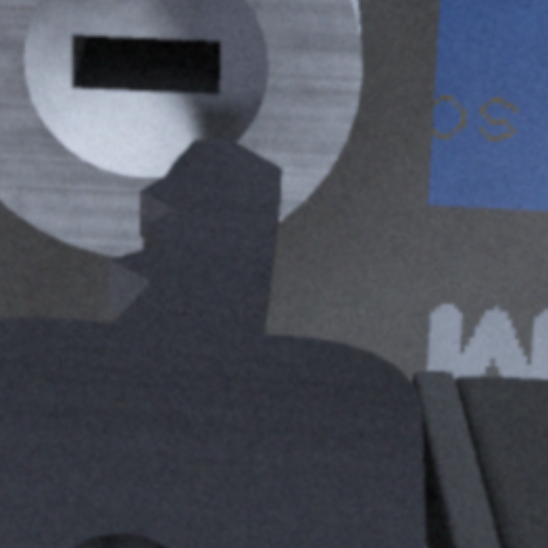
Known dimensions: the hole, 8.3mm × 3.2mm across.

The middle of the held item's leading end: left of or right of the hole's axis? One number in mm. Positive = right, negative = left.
+4.6
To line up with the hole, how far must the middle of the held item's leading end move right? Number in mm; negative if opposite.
-4.6
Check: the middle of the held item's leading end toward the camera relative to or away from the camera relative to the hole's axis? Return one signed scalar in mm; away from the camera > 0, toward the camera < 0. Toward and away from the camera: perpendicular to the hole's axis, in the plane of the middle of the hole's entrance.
+3.9
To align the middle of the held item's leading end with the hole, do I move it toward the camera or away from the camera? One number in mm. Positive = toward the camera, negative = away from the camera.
+3.9
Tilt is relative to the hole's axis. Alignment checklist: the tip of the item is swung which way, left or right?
right
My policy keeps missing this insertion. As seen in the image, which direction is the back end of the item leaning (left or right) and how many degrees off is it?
Left, 2 degrees
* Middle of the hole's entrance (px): [145, 64]
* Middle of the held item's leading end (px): [214, 162]
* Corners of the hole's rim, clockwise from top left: [71, 34], [221, 40], [219, 94], [71, 88]
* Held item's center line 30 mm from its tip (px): [148, 475]
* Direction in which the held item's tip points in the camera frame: [0.11, -0.26, 0.96]
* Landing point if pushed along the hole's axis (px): [216, 141]
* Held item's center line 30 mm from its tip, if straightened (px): [179, 482]
